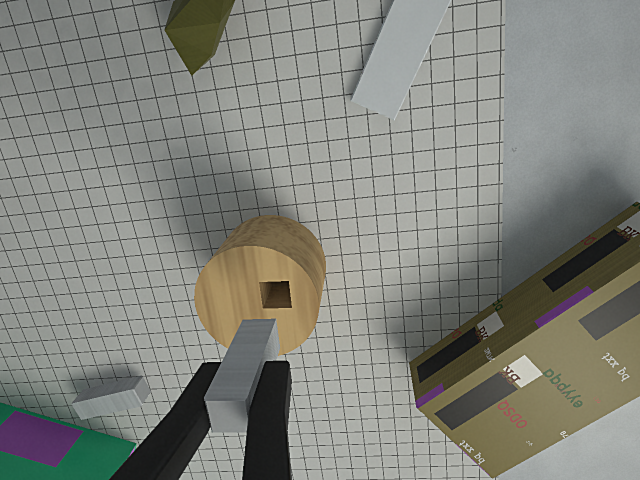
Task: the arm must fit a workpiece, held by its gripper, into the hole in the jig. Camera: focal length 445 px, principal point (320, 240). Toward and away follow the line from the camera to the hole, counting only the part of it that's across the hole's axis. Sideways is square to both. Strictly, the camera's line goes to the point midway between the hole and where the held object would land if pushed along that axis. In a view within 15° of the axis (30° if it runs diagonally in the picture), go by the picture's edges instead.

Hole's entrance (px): (275, 295)
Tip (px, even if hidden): (262, 332)
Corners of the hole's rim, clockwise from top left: (258, 282), (288, 280), (292, 307), (262, 308)
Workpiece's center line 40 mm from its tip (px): (232, 407)
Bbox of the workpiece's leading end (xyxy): [245, 319, 278, 345]
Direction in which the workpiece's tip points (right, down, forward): [0.10, -0.36, 0.93]
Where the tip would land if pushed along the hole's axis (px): (275, 296)
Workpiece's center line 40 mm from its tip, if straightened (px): (234, 407)

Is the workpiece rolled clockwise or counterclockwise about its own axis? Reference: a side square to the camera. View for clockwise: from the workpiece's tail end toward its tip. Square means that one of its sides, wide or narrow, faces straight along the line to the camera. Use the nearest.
Counterclockwise

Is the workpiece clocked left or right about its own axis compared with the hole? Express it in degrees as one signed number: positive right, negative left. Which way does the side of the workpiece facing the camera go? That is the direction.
0

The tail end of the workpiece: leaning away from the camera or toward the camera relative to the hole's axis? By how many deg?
0°

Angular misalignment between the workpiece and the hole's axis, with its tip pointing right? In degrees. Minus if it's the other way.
+1
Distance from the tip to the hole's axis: 0.0008 m
